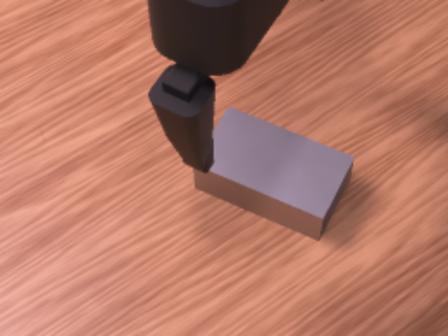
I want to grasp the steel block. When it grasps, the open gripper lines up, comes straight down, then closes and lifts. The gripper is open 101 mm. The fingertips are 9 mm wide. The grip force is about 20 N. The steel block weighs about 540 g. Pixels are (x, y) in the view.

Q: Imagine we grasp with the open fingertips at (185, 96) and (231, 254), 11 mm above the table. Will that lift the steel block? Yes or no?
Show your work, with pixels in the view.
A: Way in: clear.
The fingers overlap it by 13 mm from their tips.
They meet a corner or a slope.
That's too steep for friction to hold.
Answer: No
